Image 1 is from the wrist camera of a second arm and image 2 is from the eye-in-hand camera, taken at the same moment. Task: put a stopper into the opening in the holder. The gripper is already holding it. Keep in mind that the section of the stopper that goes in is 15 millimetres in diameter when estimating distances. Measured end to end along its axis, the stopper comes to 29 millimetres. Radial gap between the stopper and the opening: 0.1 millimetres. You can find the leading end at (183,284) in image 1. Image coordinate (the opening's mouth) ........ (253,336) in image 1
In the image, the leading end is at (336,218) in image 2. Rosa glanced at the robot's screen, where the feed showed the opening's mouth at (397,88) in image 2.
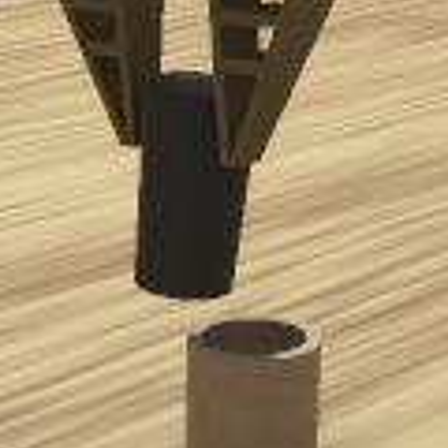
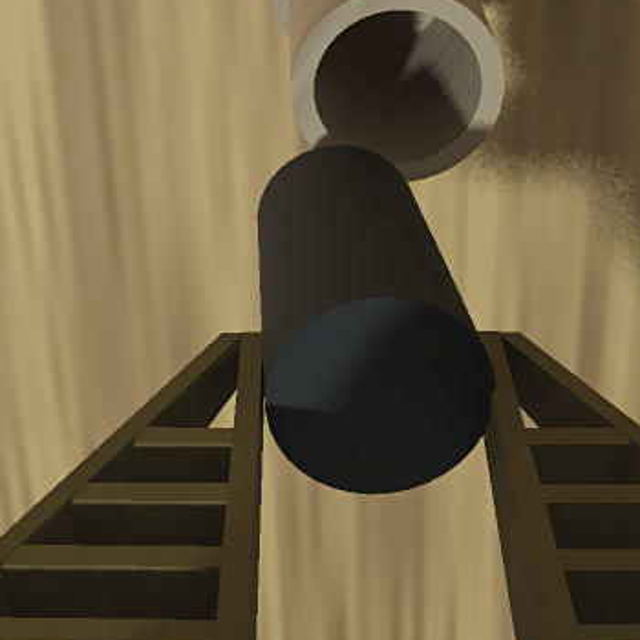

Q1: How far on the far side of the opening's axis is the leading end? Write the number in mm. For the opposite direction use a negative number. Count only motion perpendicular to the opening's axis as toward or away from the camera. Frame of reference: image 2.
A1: 7.7
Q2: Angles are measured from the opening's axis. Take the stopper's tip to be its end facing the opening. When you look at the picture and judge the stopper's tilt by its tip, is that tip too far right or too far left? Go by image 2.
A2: The tip is too far left.
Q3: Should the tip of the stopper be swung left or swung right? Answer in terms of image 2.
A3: It should be swung right.
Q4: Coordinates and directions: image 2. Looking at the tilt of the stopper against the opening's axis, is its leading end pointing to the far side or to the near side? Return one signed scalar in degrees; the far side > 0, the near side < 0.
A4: 3
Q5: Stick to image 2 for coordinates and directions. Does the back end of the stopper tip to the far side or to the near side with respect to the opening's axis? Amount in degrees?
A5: near side, 3 degrees
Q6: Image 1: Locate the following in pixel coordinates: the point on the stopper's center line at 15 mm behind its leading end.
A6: (193,182)
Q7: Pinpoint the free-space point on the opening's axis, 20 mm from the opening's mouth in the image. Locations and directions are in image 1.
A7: (257,202)
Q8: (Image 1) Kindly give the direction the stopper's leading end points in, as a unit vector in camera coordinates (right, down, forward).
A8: [-0.03, 0.92, 0.39]
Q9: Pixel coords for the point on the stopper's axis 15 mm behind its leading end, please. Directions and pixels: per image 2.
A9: (356,300)
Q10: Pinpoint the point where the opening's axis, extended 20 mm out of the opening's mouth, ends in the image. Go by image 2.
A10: (417,191)
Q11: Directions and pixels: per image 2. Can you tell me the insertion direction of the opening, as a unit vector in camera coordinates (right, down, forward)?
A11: [0.04, -0.45, 0.89]
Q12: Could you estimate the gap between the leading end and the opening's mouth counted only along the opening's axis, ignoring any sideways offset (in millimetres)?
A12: 8.6 mm
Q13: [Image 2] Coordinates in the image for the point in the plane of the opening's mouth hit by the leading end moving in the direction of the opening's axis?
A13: (332,173)
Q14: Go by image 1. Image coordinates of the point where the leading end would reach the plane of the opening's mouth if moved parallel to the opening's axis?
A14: (182,341)
